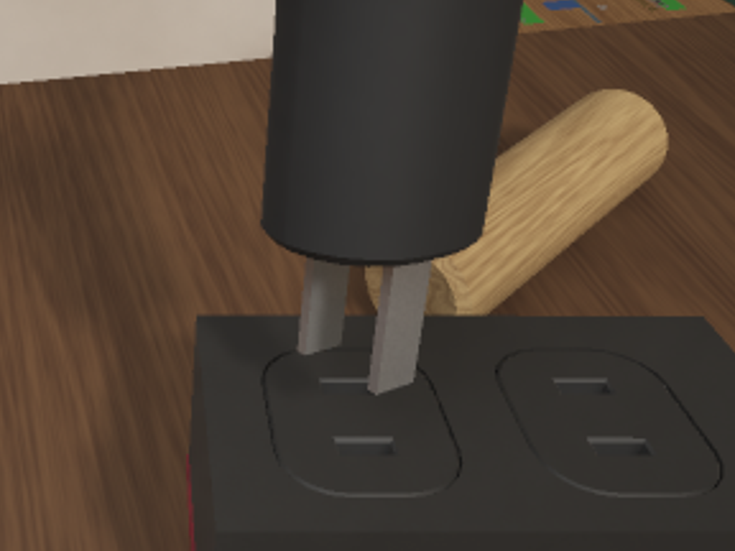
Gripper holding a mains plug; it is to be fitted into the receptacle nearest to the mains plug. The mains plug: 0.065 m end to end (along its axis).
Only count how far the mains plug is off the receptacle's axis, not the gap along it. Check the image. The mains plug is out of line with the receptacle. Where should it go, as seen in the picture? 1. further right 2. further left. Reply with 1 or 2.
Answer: 1
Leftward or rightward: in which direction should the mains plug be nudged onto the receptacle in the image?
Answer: Rightward
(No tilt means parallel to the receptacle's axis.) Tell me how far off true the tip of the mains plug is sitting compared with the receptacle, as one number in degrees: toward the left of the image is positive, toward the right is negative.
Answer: -3°
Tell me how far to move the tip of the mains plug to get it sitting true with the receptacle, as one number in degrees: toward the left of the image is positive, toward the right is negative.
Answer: 3°
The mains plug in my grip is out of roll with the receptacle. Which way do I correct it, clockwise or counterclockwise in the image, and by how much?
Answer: Clockwise, by 32°.
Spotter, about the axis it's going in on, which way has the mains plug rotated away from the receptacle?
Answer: Counterclockwise
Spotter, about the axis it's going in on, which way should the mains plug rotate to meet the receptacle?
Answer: Clockwise
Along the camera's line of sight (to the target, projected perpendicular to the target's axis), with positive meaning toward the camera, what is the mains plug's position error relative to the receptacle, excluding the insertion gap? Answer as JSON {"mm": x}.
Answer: {"mm": 5.8}
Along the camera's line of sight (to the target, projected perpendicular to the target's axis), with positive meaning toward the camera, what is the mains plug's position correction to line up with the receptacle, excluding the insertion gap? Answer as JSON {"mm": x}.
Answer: {"mm": -5.8}
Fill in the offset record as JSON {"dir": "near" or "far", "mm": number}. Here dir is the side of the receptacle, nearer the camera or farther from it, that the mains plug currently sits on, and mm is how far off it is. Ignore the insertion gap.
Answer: {"dir": "near", "mm": 5.8}
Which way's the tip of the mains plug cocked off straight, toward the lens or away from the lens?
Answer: Toward
